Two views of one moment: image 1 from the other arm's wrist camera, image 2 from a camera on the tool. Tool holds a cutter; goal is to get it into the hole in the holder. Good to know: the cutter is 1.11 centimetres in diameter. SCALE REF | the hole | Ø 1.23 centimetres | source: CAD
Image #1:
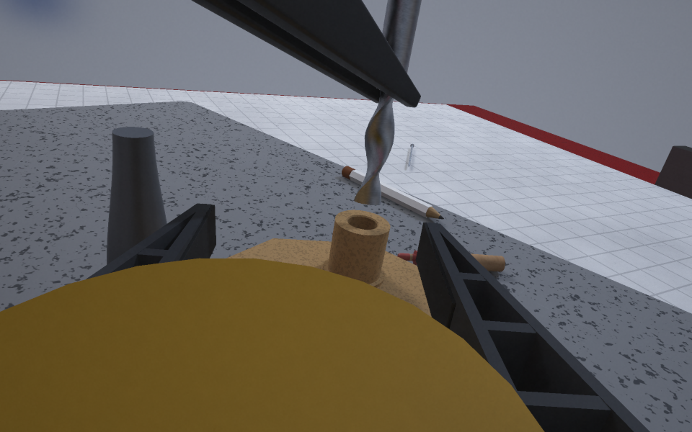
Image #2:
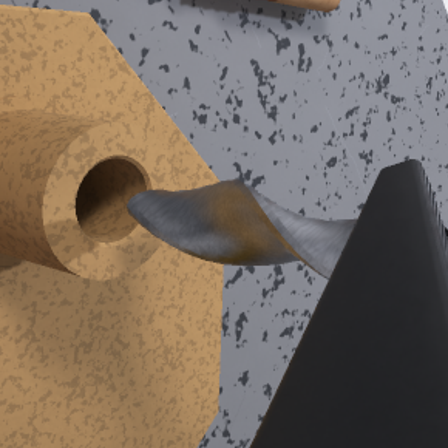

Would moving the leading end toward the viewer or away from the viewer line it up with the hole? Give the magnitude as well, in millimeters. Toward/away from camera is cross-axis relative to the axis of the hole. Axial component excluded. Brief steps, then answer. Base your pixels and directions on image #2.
Image #2: leading end at (159, 207), hole at (115, 201)
Image #1: leading end at (367, 202), hole at (362, 222)
Let g be the gap along the axis, d the offset away from image #2's camera, and s the offset downward in image #2
s ≈ -0.4 mm
In image #2 it looks 5.8 mm out along the axis: 0.63 g + 0.78 d = 5.8
In image #1 it looks 8.1 mm out along the axis: 0.91 g - 0.43 s = 8.1
Solving: g = 8.7 mm, d = 0.4 mm
Answer: Toward, 0.4 mm
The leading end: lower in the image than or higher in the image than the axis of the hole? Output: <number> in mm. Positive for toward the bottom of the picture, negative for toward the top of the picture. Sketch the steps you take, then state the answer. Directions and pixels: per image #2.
Leading end at (159, 207), hole at (115, 201)
Gap along the axis ≈ 8.8 mm
Pushed straight in, it lands at (118, 198)
Its miss has a component of 2.9 px toward the top of the picture
Scale that way ≈ 7.04 px/mm
Offset = 2.9 / 7.04 = 0.4 mm
Answer: -0.4
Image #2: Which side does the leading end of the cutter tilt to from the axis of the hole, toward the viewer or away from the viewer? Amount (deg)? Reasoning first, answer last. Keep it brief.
If it were straight, the cutter would be seen about 42° from end-on
It's seen about 42° from end-on
Its rear end leans 42 - 42 = 0°
Answer: 0°
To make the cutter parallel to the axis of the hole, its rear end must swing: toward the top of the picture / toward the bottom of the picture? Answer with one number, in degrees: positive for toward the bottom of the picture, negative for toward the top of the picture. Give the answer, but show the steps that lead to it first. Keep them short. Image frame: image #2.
Leading end at (159, 207)
20 mm back along its center line: (267, 229)
If it were straight, that would be at (267, 229)
The difference has a component of 0.0 px toward the bottom of the picture
At about 8.05 px/mm, that's 0.0 / 8.05 = 0.0 mm
Its rear end leans asin(0.0 / 20) = 0° that way
Answer: 0
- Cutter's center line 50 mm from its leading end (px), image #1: (391, 73)
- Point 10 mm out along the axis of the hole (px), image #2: (162, 210)
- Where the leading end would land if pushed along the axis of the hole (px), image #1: (363, 221)
